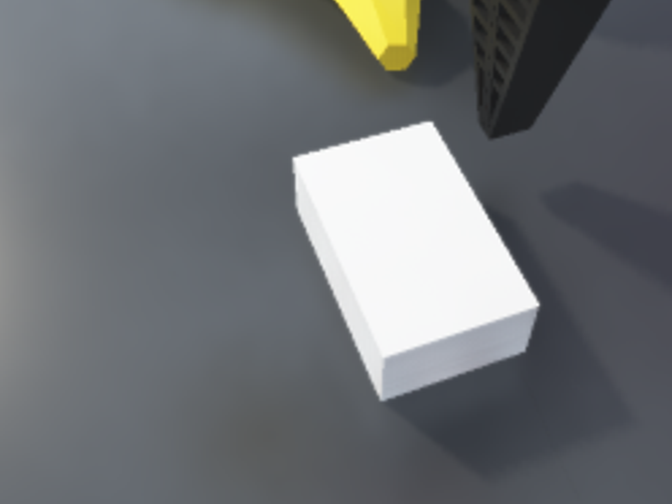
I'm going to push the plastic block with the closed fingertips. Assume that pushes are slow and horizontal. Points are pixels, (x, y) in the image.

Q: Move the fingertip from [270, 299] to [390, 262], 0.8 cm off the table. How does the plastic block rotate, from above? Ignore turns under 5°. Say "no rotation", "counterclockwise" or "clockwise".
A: no rotation
